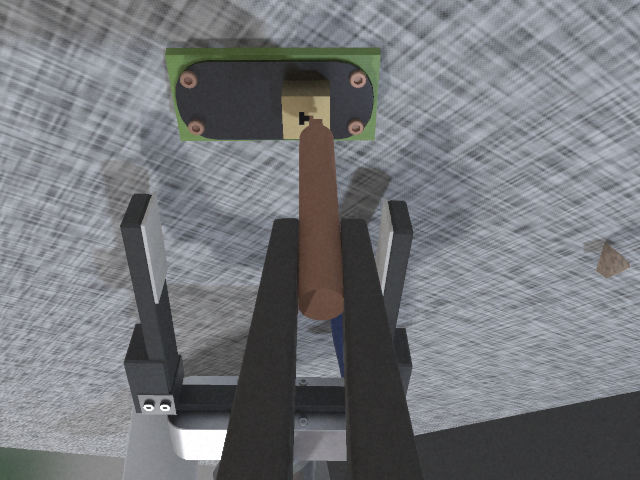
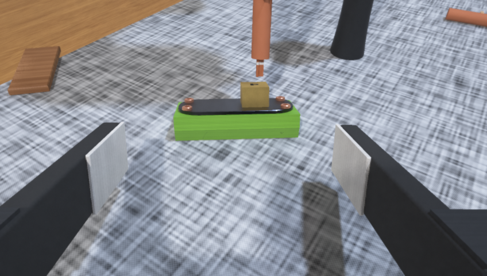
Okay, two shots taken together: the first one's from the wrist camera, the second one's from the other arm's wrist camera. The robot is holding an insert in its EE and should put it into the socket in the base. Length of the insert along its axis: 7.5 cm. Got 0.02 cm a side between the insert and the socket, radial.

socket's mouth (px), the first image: (306, 118)
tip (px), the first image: (315, 121)
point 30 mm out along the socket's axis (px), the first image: (304, 171)
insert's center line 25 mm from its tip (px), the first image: (317, 168)
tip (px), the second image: (259, 76)
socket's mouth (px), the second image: (254, 84)
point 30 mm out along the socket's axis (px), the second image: (254, 29)
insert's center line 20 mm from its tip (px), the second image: (261, 40)
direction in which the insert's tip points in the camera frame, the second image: [-0.02, 0.93, 0.38]
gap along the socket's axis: 4 mm
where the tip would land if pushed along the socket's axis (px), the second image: (259, 83)
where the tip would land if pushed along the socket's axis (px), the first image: (315, 114)
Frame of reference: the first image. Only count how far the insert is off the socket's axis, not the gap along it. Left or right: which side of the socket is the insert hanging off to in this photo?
right
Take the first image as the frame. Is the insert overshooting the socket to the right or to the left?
right
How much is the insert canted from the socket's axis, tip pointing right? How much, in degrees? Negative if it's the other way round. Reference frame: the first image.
-1
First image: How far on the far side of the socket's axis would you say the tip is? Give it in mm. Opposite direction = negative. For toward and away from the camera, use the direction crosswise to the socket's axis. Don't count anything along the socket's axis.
-2
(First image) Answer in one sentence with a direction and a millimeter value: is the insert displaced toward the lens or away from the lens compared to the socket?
It is displaced 2 mm toward the lens.
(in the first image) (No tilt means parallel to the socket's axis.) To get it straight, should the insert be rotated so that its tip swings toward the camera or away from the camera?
Away from the camera
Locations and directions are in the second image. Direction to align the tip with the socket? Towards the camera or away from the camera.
towards
